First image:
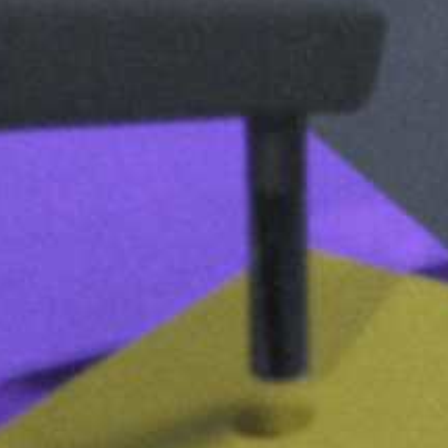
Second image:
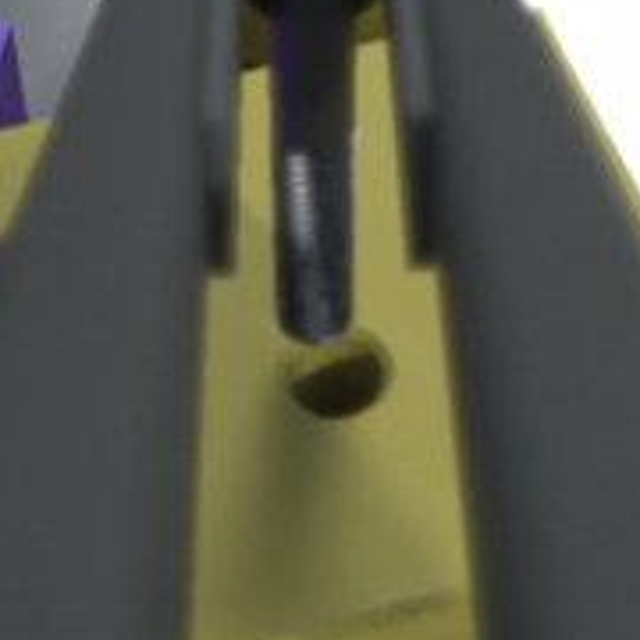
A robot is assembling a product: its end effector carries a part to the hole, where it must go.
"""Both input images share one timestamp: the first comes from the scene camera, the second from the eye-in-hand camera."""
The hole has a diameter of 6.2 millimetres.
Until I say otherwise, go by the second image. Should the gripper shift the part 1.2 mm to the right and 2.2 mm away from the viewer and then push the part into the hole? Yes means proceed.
No. That move goes the wrong way. Swing the part's back end 3.8° toward the viewer, pivoting on its tip. Move the part 1.2 mm to the right and 2.2 mm toward the viewer. Then push it straight in.
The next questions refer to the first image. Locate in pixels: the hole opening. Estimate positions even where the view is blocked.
(268, 415)
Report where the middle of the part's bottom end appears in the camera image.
(279, 370)
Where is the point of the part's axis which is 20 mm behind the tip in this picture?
(276, 137)
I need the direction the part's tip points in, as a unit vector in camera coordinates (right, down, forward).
[-0.02, 0.90, 0.43]
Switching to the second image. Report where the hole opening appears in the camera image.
(335, 371)
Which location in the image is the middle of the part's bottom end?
(314, 316)
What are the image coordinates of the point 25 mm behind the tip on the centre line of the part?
(311, 15)
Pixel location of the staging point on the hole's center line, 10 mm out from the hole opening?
(332, 272)
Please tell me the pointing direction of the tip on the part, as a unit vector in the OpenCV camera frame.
[0.02, 0.74, 0.67]
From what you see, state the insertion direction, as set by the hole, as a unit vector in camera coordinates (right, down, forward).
[0.03, 0.70, 0.72]
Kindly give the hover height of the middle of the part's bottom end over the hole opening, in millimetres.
2.7 mm
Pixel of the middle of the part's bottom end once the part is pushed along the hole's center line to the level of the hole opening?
(315, 343)
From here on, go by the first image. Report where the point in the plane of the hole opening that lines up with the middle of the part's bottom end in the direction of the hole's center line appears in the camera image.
(281, 400)
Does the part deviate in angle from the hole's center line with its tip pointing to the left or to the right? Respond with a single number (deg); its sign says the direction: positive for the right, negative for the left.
-3.7
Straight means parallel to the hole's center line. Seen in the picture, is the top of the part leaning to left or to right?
right
